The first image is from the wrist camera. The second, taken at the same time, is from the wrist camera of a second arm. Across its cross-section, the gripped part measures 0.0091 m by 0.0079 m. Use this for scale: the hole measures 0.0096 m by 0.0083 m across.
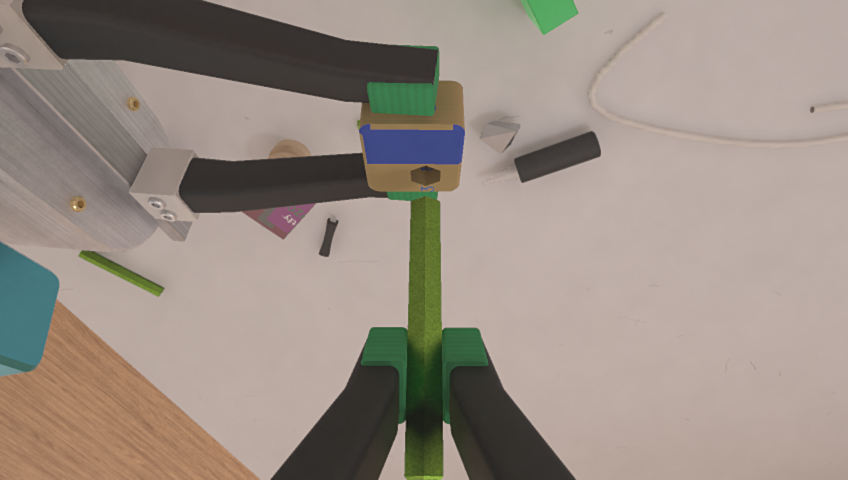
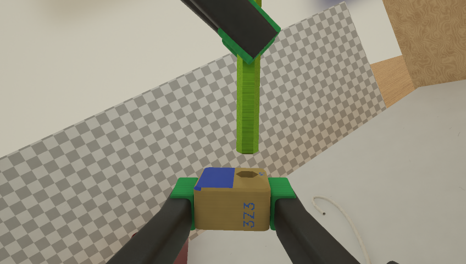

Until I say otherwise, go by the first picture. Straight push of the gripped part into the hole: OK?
Yes. It's lined up and straight, so guide it straight in.
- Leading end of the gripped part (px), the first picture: (425, 204)
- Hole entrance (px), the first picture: (425, 176)
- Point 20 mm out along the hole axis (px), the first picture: (425, 238)
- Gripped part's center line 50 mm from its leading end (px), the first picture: (424, 393)
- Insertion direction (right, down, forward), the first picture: [0.01, -0.88, 0.48]
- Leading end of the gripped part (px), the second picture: (247, 152)
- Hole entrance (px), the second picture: (247, 174)
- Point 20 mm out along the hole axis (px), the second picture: (247, 127)
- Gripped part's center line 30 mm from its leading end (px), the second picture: (248, 78)
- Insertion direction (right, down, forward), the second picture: [0.00, 0.99, 0.16]
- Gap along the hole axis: 9.5 mm
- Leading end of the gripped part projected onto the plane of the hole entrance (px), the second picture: (247, 174)
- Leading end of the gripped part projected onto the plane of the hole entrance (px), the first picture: (425, 176)
